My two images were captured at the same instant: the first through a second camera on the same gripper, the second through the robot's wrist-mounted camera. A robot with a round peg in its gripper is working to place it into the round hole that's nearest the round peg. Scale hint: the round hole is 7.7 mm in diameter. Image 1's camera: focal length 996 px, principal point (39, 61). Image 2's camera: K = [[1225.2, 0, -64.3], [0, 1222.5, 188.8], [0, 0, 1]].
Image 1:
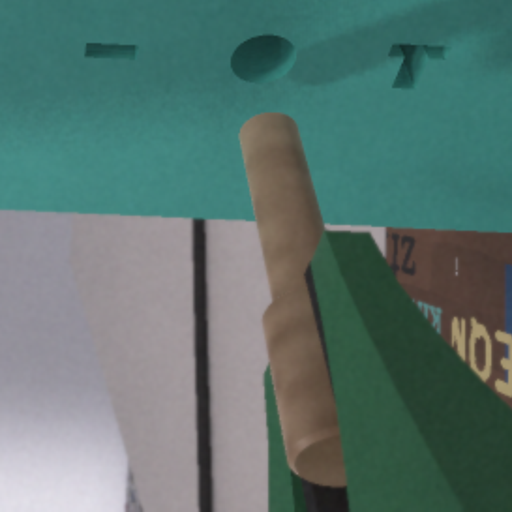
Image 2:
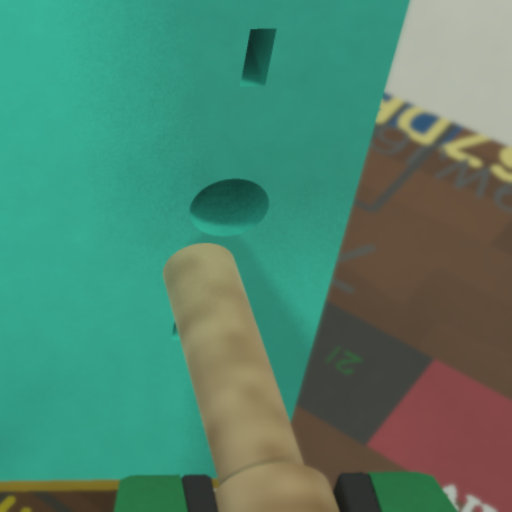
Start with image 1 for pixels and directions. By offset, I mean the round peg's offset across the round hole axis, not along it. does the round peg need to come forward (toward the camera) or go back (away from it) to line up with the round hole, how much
forward, 4 mm
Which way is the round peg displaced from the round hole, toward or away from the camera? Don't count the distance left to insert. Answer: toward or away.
away
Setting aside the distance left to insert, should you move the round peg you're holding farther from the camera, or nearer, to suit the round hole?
Nearer
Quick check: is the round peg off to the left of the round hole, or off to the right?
It's off to the left.
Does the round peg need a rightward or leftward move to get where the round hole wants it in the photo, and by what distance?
Rightward, 1 mm
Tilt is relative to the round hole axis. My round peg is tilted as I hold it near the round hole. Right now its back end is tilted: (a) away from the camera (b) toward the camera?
b
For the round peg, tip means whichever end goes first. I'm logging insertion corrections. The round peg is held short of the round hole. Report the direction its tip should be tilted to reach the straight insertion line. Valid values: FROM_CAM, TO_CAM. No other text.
TO_CAM
